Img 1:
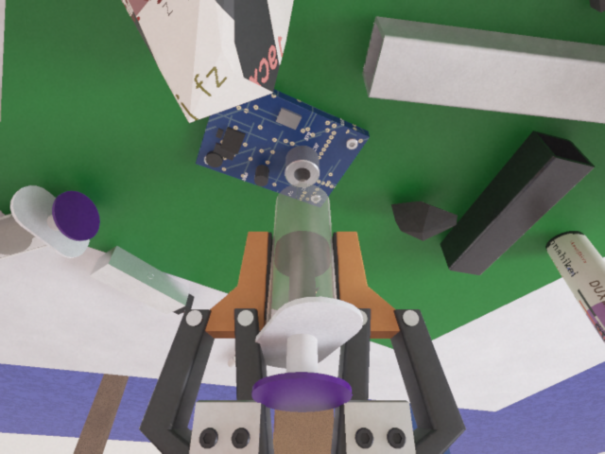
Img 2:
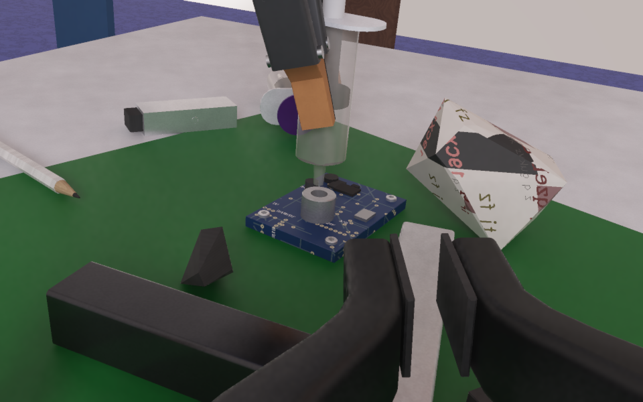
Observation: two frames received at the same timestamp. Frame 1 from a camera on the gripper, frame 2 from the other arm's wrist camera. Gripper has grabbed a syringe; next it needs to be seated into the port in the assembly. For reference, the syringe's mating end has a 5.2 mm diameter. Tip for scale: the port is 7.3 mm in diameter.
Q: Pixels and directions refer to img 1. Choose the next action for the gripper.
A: Shift the syringe 1 mm nearer to the camera. Then guide it straight in.
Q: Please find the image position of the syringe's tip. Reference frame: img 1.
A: [302, 183]
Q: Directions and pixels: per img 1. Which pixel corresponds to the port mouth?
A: [302, 174]
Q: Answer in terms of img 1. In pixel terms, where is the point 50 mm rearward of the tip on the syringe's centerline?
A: [302, 283]
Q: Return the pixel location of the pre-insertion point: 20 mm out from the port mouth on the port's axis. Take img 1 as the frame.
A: [301, 207]
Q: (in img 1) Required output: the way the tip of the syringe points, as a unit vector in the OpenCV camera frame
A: [0.00, -0.73, 0.69]
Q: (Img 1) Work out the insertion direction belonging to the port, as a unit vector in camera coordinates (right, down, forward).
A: [0.00, -0.73, 0.69]
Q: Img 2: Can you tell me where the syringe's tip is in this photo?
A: [318, 183]
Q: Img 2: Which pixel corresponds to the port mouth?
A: [319, 193]
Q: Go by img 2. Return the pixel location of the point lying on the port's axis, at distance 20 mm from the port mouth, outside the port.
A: [323, 149]
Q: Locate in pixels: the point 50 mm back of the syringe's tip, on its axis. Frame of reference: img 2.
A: [328, 66]
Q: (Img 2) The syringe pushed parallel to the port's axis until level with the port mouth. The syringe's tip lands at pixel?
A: [317, 193]
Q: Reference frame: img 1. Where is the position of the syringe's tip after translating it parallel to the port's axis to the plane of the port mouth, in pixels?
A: [302, 176]
